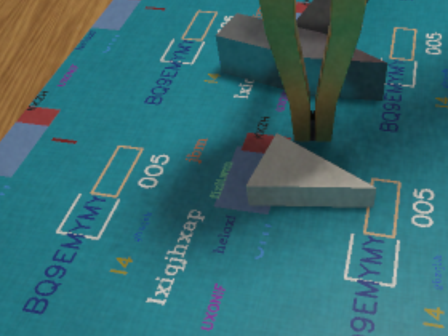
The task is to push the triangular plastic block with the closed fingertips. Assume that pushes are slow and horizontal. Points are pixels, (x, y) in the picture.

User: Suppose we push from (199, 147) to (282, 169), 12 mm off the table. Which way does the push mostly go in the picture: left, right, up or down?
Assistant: right

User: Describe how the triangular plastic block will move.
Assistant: It slides along with almost no turn.
